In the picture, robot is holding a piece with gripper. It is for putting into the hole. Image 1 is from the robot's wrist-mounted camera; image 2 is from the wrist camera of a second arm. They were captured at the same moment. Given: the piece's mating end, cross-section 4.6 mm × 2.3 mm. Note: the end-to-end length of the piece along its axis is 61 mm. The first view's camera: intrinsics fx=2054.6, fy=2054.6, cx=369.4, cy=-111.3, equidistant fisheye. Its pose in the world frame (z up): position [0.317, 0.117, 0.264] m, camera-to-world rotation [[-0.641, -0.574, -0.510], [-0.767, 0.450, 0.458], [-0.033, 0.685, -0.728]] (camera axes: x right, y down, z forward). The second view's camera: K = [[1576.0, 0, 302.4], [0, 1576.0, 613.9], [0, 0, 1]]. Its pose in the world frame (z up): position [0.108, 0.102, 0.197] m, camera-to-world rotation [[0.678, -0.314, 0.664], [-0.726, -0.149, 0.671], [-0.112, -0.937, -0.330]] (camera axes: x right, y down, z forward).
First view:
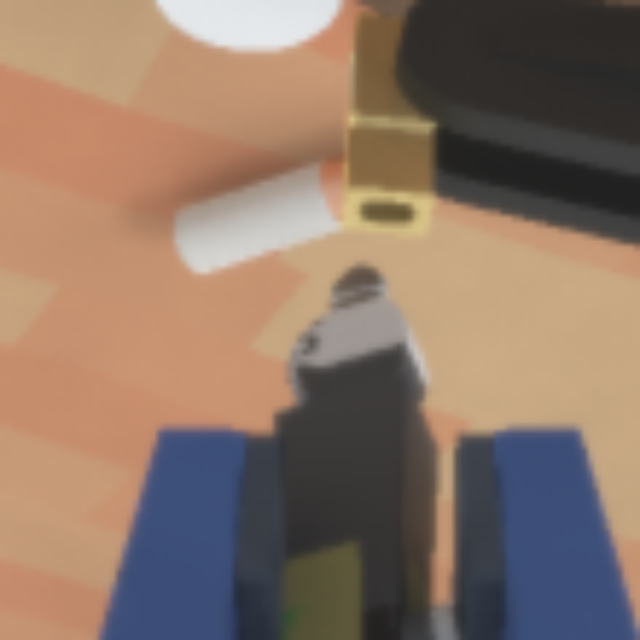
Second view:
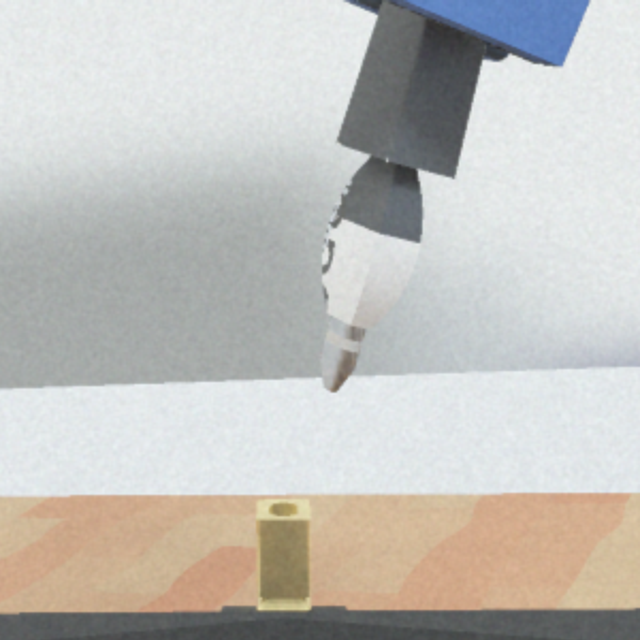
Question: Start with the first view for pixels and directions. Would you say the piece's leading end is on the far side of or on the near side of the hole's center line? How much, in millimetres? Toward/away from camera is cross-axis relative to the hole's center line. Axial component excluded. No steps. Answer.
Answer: 4.8 mm to the near side
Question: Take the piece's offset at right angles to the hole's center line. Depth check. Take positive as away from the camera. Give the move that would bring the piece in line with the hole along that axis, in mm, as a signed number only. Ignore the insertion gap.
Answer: +4.8
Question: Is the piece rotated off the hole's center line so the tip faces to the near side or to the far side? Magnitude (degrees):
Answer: 15.5 degrees to the far side
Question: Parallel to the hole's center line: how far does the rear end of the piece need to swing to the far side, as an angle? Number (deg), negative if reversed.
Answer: 15.5
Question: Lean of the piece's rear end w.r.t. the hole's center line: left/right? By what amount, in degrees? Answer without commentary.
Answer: 1.2 degrees right
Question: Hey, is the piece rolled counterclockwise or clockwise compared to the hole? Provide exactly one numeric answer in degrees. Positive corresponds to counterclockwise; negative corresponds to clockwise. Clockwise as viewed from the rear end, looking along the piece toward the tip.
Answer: 27.1
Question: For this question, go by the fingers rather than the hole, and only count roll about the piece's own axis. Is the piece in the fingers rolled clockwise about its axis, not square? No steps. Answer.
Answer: no
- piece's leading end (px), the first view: [358, 270]
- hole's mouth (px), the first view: [387, 212]
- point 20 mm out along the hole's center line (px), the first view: [381, 394]
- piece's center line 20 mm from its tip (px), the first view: [357, 417]
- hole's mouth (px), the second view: [283, 509]
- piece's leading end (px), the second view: [329, 390]
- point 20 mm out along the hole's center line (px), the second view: [281, 300]
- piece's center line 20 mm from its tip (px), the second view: [388, 182]
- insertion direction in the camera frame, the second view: [0.00, 0.95, 0.32]
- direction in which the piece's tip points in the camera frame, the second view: [-0.27, 0.91, 0.31]
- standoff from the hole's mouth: 11.1 mm
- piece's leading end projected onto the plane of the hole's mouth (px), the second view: [329, 502]
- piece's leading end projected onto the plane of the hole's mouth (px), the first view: [363, 172]
